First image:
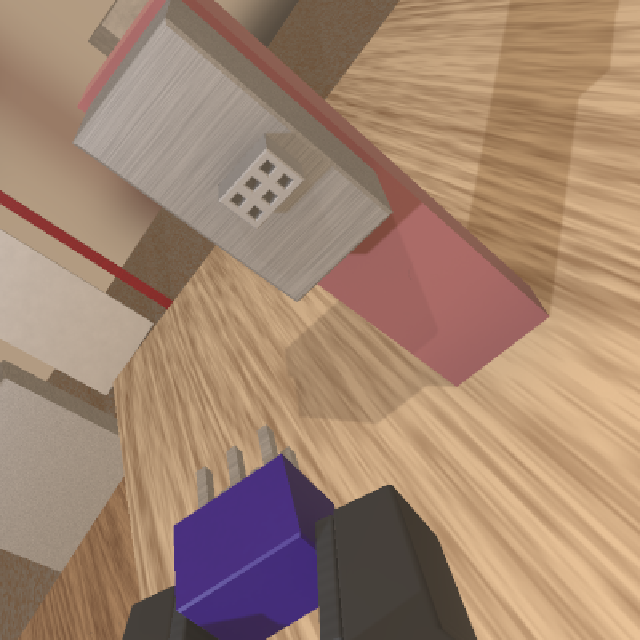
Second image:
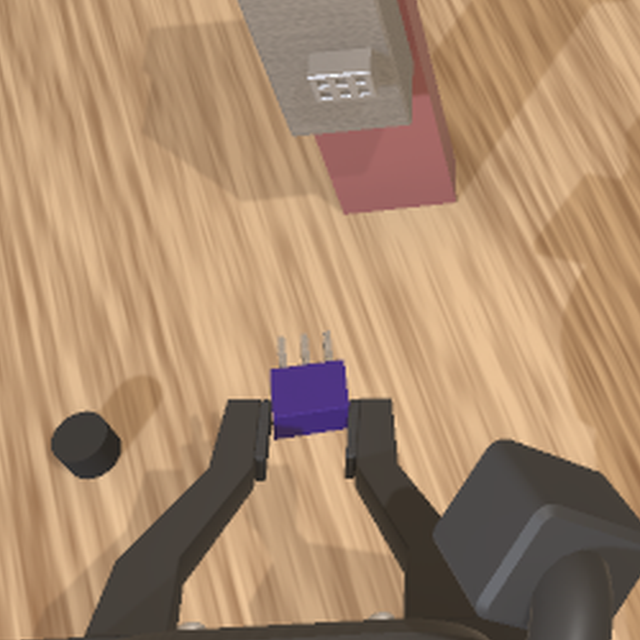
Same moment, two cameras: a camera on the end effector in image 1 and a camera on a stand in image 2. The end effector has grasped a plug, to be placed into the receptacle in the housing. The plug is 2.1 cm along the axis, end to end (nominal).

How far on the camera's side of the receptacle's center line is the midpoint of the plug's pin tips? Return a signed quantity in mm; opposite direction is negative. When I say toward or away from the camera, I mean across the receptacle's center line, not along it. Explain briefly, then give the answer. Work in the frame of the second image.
The second image: tip at (303, 341), receptacle at (343, 88)
The first image: tip at (245, 462), receptacle at (261, 191)
Let g be the gap along the axis, d the offset away from the second image's camera, and s the offset to the right in the second image
s ≈ -5.9 mm
In the second image it looks 60.2 mm out along the axis: 0.79 g + 0.62 d + 0.01 s = 60.2
In the first image it looks -6.1 mm across the axis (right is positive): 0.49 d + 0.87 s = -6.1
Solving: g = 77.8 mm, d = -2.0 mm
Answer: 2.0

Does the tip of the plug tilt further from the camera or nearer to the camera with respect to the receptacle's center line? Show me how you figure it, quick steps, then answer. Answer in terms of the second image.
If it were straight, the plug would be seen about 62° from end-on
It's seen about 60° from end-on
Its tail end leans 62 - 60 = 2° nearer to the camera, so its tip points further from the camera
Answer: further

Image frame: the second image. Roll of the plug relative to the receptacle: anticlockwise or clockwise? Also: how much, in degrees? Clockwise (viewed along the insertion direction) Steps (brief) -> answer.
Across its tip, its midline runs from (277, 344) to (329, 337)
Matched to the receptacle, that would run from (278, 347) to (329, 334)
So it's rolled about 13° clockwise
Answer: 13° clockwise

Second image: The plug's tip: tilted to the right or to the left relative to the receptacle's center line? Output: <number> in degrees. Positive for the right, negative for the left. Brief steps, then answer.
Tip at (303, 341)
20 mm back along its center line: (311, 418)
If it were straight, that would be at (298, 420)
The difference has a component of 12.3 px to the right
At about 4.62 px/mm, that's 12.3 / 4.62 = 2.7 mm
Its tail end leans asin(2.7 / 20) = 8° that way, so its tip points to the left
Answer: -8
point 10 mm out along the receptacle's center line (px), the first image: (263, 211)
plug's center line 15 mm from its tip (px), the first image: (261, 551)
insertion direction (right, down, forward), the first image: [-0.07, -0.59, 0.80]
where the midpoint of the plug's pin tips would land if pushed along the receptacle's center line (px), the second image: (321, 82)
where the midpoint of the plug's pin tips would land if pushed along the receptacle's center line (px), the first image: (235, 199)

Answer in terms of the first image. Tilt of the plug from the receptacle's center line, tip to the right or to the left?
left
